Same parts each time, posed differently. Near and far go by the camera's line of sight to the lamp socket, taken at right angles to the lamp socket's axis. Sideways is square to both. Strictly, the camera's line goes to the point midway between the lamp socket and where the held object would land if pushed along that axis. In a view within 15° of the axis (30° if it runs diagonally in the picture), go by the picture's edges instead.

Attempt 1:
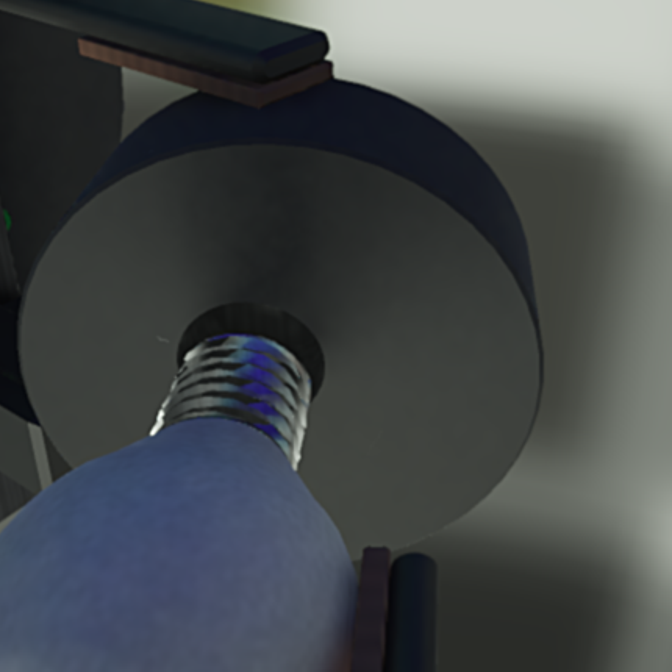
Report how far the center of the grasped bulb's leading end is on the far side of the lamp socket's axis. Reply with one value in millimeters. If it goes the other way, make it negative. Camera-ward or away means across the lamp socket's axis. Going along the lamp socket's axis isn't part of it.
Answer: 0
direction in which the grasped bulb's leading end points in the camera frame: [-0.01, -0.45, 0.89]

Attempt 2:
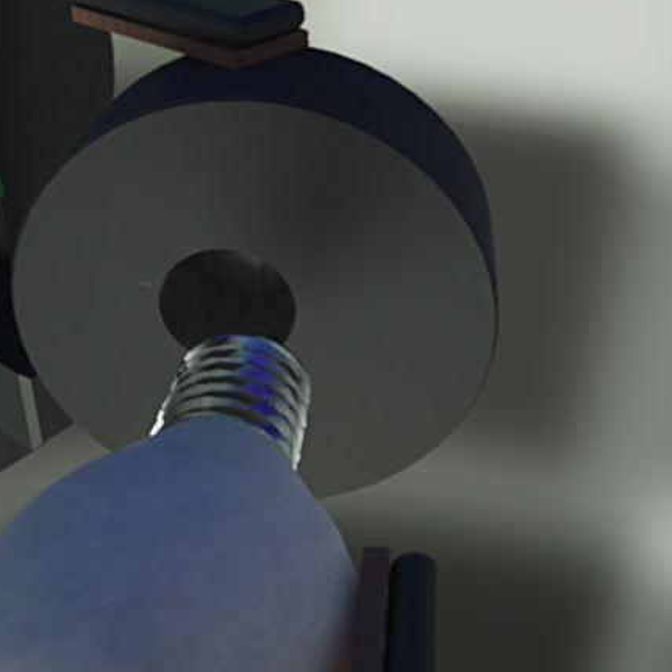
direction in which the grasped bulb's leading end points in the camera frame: [-0.01, -0.45, 0.89]

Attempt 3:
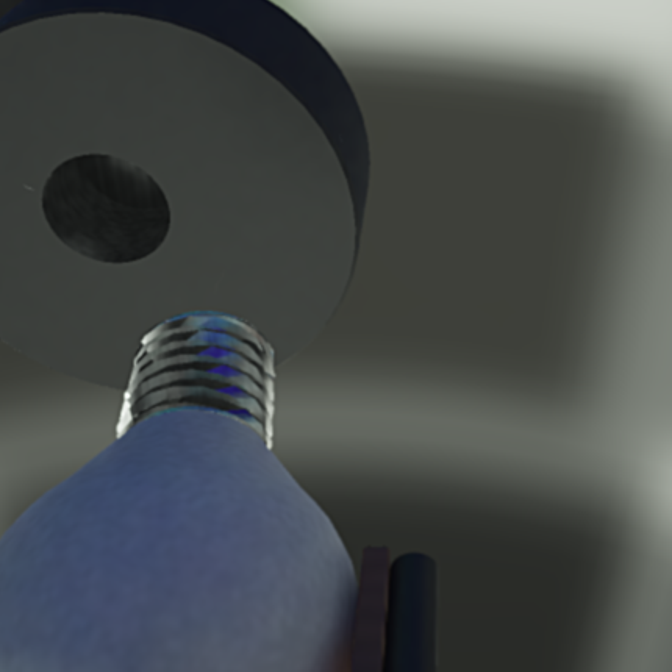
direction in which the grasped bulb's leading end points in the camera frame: [-0.13, -0.55, 0.82]

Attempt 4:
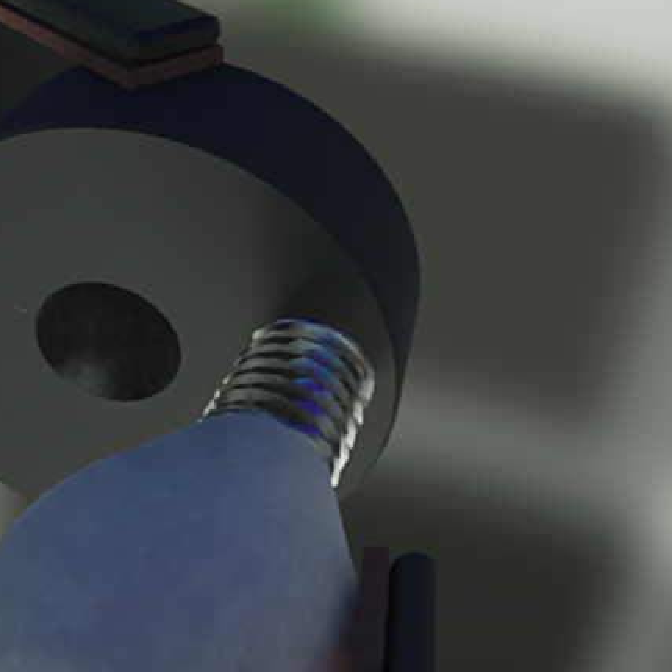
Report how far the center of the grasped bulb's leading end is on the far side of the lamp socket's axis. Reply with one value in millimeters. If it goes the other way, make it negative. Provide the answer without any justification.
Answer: -9
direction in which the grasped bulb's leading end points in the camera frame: [0.22, -0.53, 0.82]

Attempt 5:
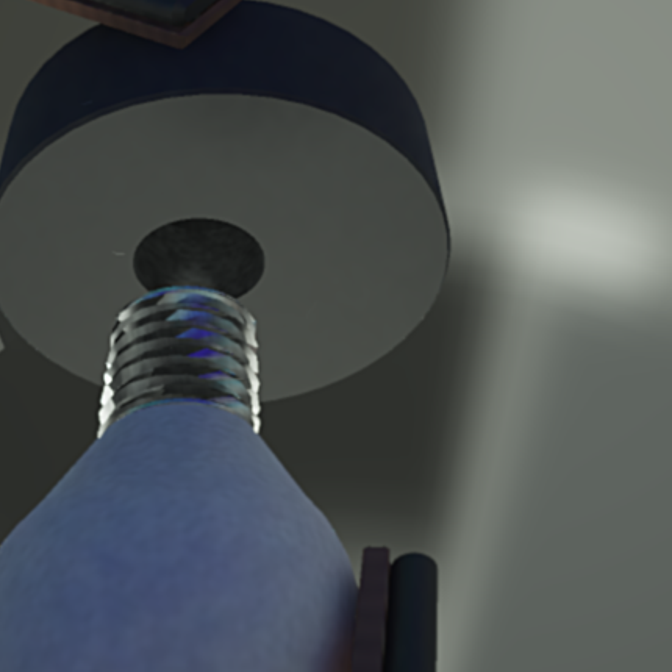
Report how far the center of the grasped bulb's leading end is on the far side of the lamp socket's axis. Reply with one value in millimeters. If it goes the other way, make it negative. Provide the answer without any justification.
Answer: -11
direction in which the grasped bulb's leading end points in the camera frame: [-0.17, -0.68, 0.72]

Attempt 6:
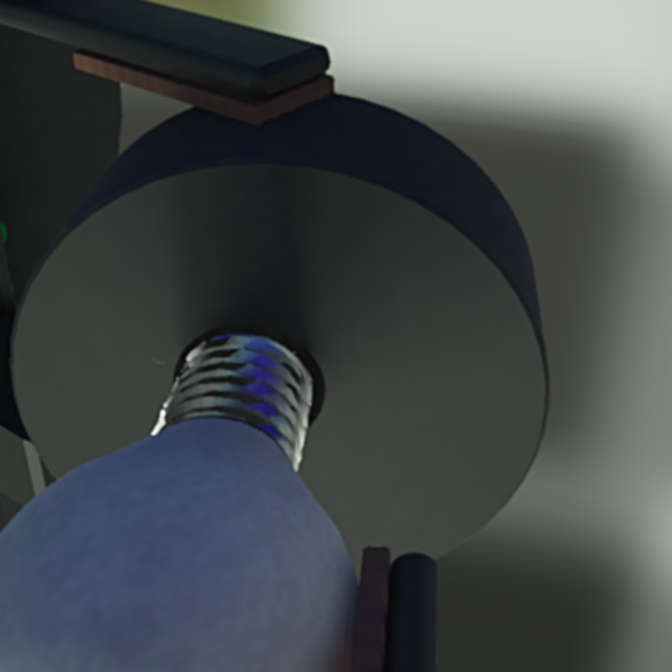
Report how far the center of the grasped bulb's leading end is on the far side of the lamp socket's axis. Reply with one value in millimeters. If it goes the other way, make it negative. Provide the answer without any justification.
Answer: 0
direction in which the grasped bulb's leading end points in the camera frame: [-0.01, -0.45, 0.89]

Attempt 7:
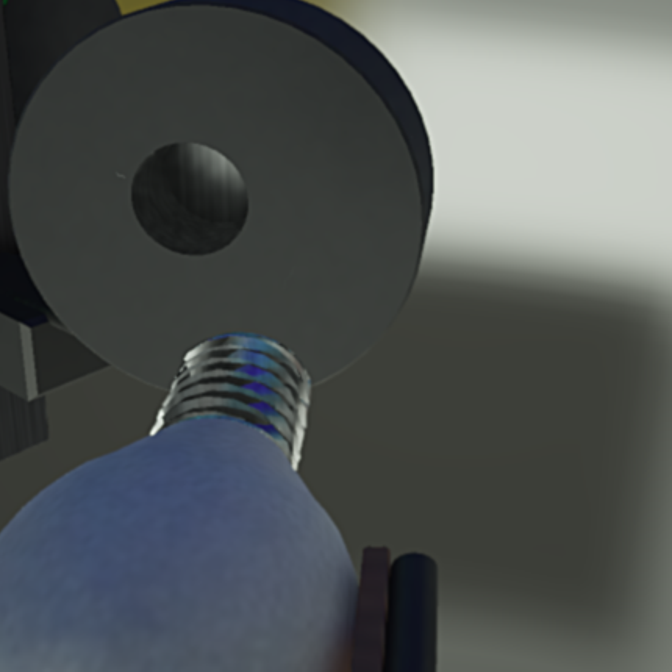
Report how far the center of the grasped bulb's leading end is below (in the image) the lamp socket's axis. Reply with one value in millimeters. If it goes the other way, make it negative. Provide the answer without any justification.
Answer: 8
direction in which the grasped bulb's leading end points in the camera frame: [-0.01, -0.45, 0.89]

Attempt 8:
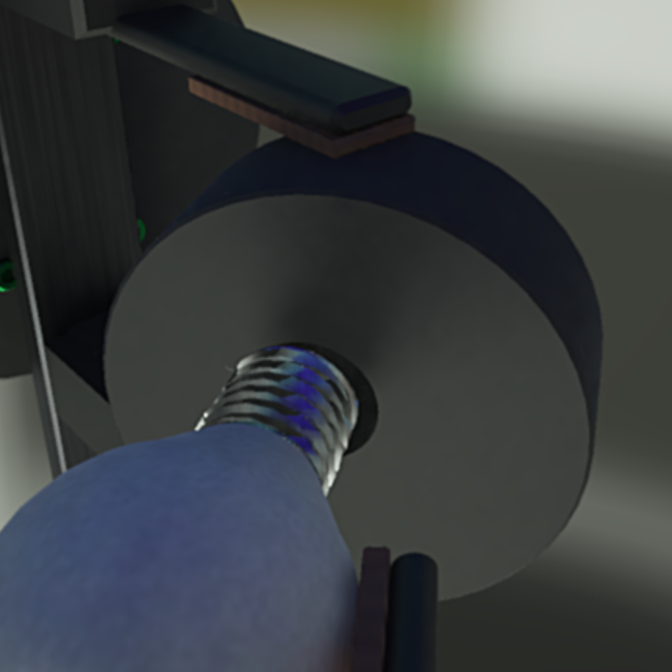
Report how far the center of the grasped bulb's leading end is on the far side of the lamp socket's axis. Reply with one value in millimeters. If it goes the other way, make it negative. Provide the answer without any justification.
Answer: -3
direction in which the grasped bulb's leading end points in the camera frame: [0.15, -0.40, 0.91]
